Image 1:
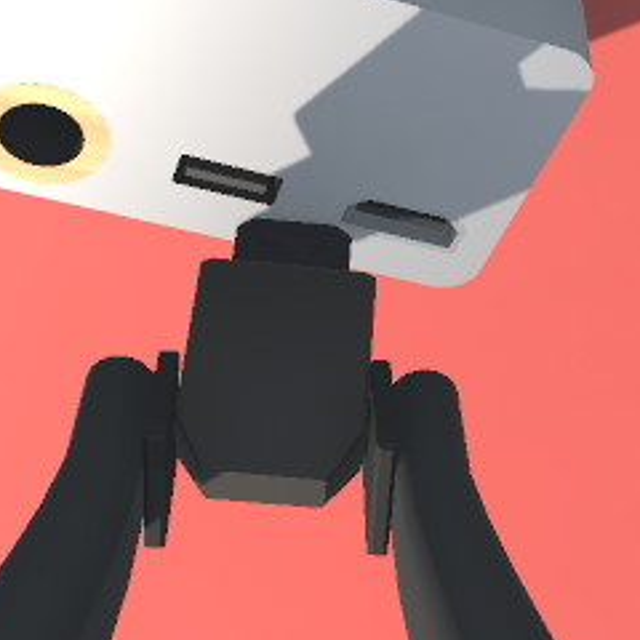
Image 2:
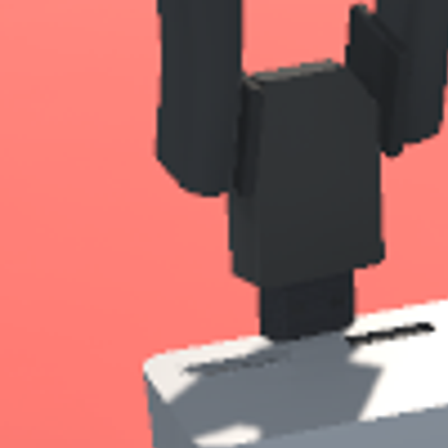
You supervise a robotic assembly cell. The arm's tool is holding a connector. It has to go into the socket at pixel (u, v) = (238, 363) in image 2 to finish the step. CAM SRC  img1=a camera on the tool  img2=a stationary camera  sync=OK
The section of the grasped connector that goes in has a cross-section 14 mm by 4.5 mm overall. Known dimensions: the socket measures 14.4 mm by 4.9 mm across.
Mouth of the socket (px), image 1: [401, 222]
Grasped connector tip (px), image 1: [294, 232]
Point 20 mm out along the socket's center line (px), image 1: [405, 350]
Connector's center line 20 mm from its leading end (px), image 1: [279, 359]
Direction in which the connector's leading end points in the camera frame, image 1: [0.03, -0.77, 0.63]
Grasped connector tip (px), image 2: [311, 331]
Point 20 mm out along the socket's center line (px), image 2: [220, 225]
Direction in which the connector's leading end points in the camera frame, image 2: [0.07, 0.96, 0.28]
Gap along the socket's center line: 1 mm
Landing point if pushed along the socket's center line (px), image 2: [312, 335]
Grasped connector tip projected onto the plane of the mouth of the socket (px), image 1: [294, 229]
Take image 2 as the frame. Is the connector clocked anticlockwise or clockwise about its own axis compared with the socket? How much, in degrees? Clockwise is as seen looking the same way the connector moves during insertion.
15° anticlockwise
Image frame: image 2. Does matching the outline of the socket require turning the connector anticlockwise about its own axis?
No
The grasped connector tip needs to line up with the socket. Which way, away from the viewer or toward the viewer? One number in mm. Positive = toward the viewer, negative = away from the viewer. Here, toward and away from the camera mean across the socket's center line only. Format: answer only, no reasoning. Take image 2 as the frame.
8
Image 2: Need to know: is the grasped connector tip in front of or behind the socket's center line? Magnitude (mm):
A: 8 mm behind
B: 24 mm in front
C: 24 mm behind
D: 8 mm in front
A
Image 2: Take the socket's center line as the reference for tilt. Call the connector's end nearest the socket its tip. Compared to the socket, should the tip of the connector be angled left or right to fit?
Right.
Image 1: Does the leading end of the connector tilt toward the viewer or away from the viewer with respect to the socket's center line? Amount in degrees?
1° away
